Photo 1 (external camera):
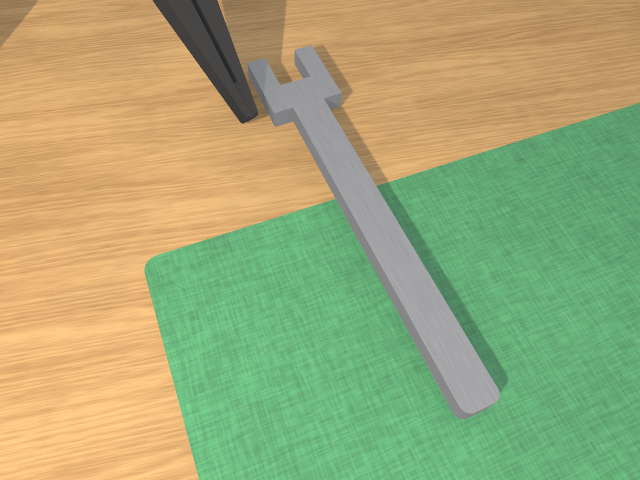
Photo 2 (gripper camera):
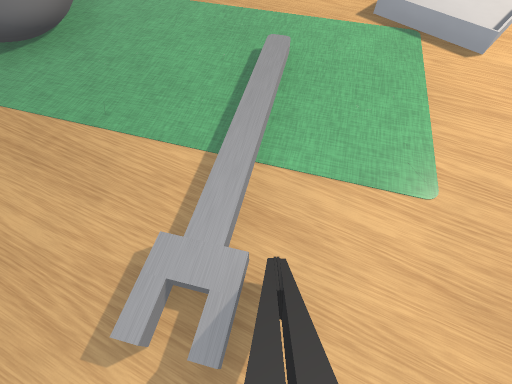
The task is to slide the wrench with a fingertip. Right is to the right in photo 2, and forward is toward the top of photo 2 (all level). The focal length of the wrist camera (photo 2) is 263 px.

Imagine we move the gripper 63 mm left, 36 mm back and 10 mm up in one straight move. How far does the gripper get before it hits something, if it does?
About 16 mm

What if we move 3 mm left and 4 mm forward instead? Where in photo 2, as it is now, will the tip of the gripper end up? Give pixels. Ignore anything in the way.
(269, 262)

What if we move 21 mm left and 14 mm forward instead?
(236, 244)
